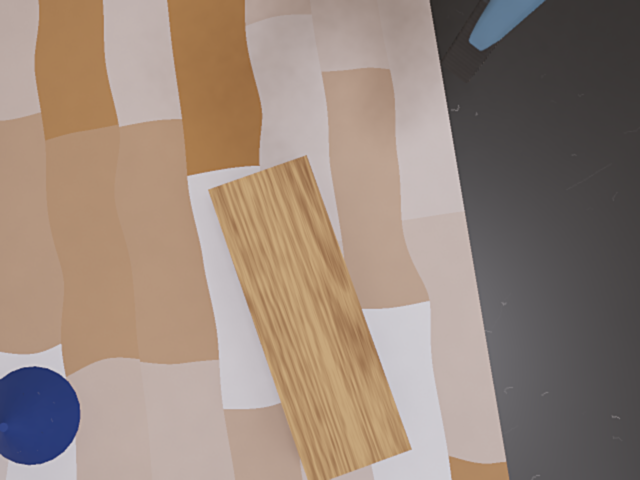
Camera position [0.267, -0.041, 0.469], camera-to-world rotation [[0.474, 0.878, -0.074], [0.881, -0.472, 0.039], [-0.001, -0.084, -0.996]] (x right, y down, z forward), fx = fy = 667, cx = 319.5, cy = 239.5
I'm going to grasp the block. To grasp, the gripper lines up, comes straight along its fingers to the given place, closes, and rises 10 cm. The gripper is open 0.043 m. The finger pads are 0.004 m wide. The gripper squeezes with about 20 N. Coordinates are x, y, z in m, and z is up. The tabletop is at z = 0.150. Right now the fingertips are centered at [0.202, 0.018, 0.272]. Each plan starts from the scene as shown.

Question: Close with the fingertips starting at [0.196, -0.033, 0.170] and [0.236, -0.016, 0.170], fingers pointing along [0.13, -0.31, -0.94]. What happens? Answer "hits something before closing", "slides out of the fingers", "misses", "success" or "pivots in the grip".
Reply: slides out of the fingers

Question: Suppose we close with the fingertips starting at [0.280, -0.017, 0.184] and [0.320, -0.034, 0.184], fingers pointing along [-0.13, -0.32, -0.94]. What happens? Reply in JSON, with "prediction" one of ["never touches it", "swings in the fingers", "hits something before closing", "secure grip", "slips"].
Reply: {"prediction": "never touches it"}
